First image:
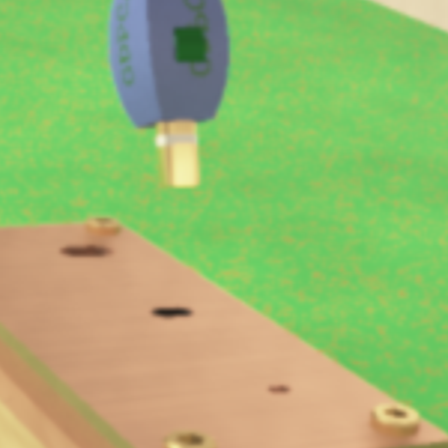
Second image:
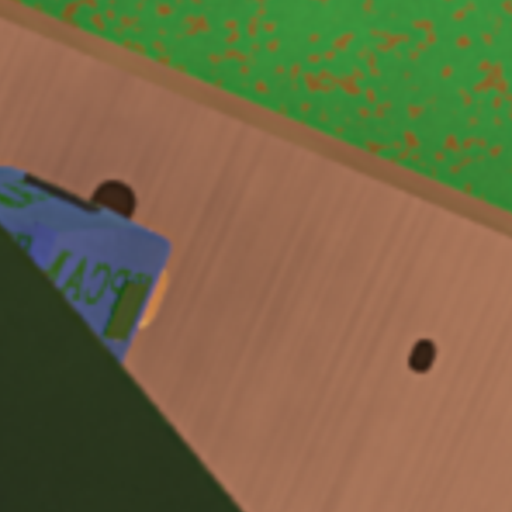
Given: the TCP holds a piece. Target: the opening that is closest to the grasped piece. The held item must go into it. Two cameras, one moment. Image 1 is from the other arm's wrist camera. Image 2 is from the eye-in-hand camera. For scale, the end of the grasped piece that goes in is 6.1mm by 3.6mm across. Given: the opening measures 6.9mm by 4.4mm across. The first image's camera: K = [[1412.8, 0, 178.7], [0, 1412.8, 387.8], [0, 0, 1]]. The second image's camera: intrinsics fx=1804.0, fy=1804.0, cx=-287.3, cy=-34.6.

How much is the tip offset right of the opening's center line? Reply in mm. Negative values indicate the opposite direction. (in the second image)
3.6
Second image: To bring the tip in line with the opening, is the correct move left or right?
left
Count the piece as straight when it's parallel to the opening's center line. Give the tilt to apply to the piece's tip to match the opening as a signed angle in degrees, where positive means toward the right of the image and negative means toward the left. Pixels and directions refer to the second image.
-19°
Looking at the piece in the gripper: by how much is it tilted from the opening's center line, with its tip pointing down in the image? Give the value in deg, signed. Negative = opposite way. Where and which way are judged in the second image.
8
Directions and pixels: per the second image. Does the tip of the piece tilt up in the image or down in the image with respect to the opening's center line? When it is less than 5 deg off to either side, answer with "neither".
down
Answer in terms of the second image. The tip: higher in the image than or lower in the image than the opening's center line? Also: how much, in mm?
5.9 mm lower
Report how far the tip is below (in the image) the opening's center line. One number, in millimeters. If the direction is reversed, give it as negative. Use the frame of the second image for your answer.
5.9
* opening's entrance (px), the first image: [172, 312]
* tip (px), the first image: [180, 186]
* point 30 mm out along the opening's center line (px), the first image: [191, 117]
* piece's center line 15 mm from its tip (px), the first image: [171, 81]
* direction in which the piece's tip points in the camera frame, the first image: [0.08, 0.99, 0.06]
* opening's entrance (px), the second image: [108, 213]
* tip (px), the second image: [142, 293]
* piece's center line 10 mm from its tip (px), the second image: [99, 284]
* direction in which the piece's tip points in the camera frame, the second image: [0.55, 0.22, 0.80]
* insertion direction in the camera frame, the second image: [0.25, 0.09, 0.96]
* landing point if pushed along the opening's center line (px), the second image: [146, 274]
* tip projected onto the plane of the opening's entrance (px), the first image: [166, 326]
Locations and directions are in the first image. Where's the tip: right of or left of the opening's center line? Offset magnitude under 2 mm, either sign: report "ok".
ok
